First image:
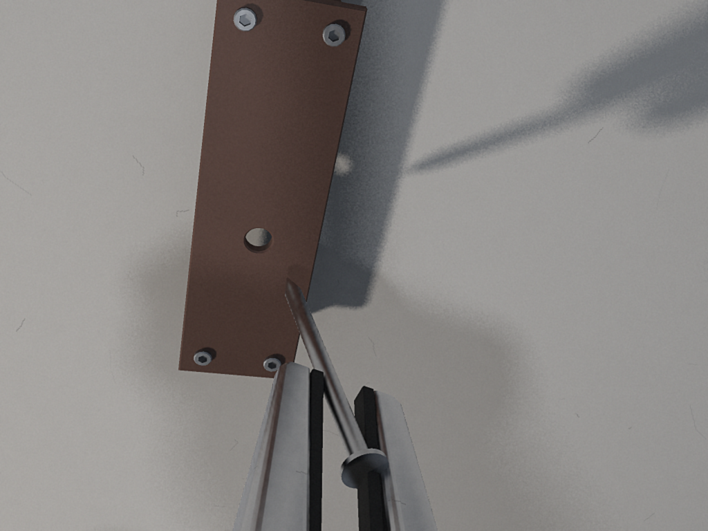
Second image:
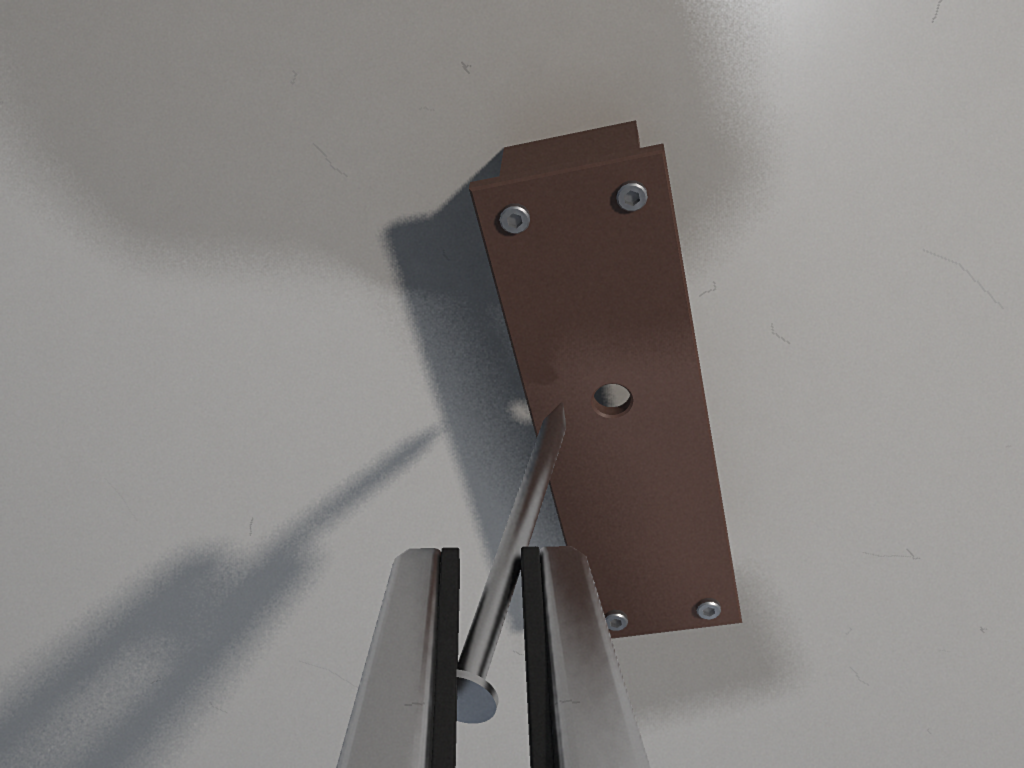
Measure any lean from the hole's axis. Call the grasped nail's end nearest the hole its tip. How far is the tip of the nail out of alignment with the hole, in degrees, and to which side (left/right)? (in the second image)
11 degrees, right

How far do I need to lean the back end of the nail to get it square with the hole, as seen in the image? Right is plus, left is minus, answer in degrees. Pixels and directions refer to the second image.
11°

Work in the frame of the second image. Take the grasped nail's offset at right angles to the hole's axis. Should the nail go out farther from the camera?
Yes

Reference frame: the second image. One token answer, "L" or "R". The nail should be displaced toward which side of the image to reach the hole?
R

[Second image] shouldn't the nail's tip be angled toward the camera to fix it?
no

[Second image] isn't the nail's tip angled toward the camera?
yes
